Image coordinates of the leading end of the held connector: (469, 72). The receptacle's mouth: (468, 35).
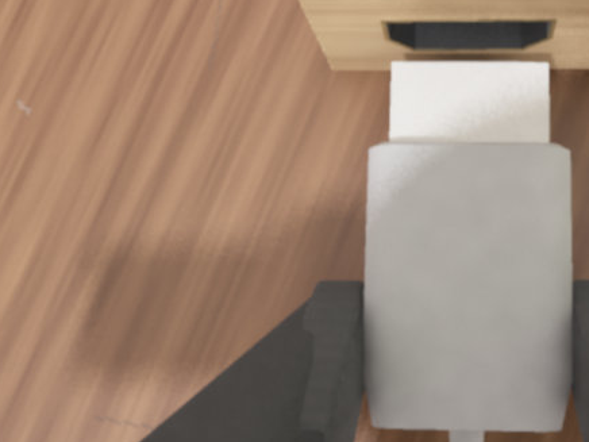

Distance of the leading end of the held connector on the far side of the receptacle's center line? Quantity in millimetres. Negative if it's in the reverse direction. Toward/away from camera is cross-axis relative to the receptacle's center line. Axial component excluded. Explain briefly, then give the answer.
Tip at (469, 72), receptacle at (468, 35)
Gap along the axis ≈ 3.2 mm
Pushed straight in, it lands at (469, 49)
Its miss has a component of 14.1 px to the far side
Scale that way ≈ 2.57 px/mm
Offset = 14.1 / 2.57 = 5.5 mm
So: +5.5

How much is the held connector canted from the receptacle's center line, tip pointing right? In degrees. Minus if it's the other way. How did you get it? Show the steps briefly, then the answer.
Tip at (469, 72)
30 mm back along its center line: (467, 302)
If it were straight, that would be at (470, 302)
The difference has a component of 3.0 px left
At about 7.97 px/mm, that's 3.0 / 7.97 = 0.4 mm
Its back end leans asin(0.4 / 30) = 1° that way, so its tip points right
So: +1
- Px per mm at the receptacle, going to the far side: 2.7
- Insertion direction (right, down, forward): [0.00, -0.98, 0.20]
